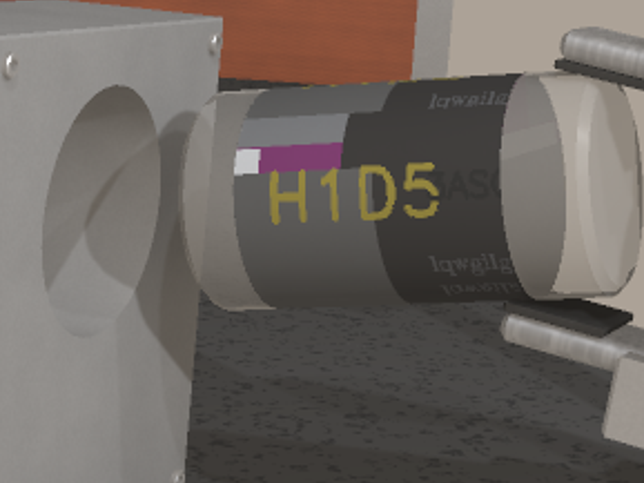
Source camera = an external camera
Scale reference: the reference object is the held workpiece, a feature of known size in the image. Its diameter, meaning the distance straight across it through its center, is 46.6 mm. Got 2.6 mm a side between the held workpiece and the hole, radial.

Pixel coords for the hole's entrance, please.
(104, 210)

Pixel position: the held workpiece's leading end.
(220, 200)

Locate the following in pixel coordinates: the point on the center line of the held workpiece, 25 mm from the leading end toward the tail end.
(329, 195)

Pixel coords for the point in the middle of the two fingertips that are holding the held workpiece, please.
(545, 179)

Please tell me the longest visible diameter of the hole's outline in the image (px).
255

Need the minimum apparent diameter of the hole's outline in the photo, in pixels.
112

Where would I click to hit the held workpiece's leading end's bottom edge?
(220, 300)

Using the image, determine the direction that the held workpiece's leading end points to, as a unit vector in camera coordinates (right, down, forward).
[-0.96, 0.09, 0.28]

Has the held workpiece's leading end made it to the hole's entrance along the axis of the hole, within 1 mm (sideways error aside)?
No

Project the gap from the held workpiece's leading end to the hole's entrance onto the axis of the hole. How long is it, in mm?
13 mm

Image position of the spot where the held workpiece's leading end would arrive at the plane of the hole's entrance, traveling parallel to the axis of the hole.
(164, 193)

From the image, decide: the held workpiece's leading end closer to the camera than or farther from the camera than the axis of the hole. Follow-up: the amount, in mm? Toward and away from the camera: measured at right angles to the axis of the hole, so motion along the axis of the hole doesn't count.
27 mm farther

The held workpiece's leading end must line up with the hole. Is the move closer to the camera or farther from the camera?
Closer

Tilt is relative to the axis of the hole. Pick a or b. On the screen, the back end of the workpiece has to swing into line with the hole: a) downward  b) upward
a

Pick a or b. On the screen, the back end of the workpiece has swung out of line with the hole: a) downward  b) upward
b

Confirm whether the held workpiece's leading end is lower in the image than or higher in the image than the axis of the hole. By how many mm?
5 mm higher
